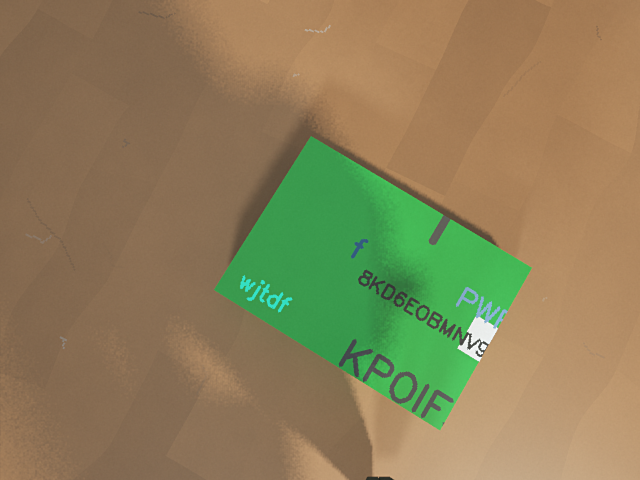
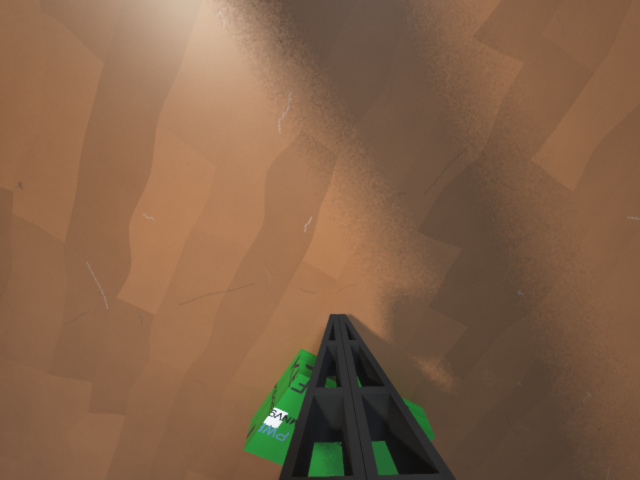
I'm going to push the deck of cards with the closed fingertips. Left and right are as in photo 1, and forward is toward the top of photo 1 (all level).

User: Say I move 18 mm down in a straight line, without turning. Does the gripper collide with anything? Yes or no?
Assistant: Yes
